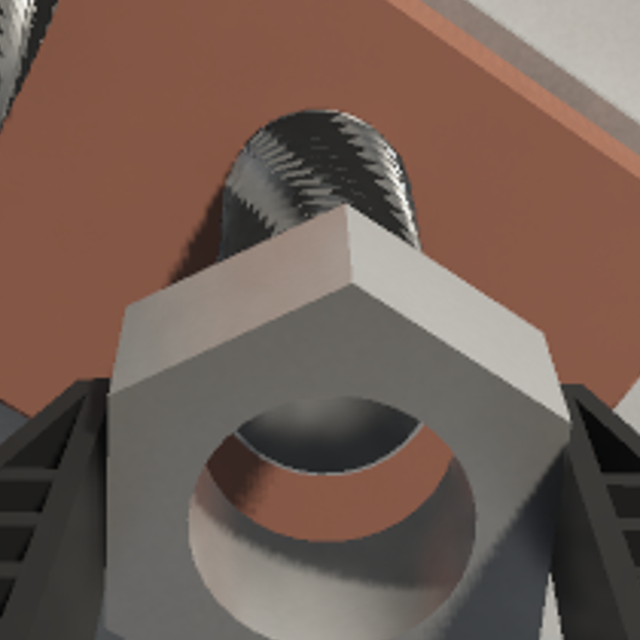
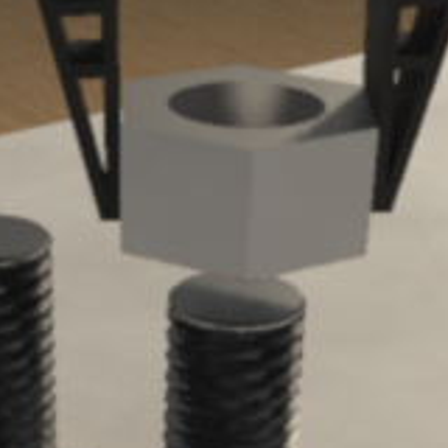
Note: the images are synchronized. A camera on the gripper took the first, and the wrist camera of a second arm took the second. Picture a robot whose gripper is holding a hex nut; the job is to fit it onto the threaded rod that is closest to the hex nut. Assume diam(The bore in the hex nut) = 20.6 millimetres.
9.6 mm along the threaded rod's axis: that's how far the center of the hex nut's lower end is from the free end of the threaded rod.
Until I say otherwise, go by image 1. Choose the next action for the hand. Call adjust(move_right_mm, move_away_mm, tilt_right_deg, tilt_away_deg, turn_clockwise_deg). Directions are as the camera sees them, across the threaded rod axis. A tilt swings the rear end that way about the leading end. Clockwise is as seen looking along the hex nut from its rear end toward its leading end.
adjust(0.0, -0.3, 0, 0, 0)
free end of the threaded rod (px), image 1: (326, 376)
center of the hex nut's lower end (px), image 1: (328, 427)
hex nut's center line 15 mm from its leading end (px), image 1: (332, 515)
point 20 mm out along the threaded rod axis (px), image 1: (330, 483)
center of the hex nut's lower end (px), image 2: (240, 229)
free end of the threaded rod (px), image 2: (236, 295)
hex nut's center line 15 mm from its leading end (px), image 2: (245, 119)
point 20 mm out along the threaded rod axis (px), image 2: (243, 153)
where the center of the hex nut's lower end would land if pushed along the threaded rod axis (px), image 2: (236, 295)
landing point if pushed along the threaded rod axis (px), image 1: (325, 379)
